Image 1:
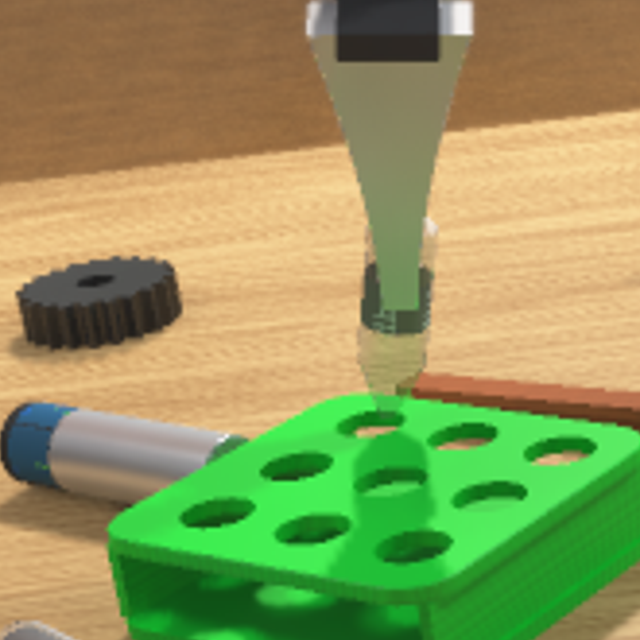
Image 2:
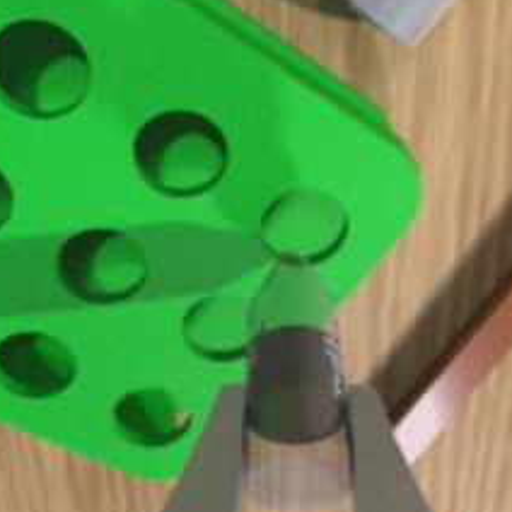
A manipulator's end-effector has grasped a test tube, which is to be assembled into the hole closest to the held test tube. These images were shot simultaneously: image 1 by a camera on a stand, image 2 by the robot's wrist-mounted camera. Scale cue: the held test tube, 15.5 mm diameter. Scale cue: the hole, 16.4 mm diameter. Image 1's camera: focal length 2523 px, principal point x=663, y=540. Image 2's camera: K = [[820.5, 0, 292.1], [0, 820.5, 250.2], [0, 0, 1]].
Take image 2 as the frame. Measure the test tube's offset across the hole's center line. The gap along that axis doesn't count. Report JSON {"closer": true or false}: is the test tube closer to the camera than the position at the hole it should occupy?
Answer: {"closer": false}

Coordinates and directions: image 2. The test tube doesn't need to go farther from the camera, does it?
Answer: No, it doesn't.

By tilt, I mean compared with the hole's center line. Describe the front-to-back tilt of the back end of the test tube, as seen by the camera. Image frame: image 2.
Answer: Leaning away from the camera

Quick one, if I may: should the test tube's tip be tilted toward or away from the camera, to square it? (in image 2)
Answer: Away

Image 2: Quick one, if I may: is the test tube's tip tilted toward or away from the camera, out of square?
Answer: Toward

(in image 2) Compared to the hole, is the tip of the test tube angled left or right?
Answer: Right.

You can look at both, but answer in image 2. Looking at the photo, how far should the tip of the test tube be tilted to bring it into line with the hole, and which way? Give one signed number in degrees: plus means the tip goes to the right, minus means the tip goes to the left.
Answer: -7°

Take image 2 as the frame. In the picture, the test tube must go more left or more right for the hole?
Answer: More right

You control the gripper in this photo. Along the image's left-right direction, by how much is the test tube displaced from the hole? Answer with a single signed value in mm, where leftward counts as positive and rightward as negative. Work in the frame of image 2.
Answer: +3.5 mm
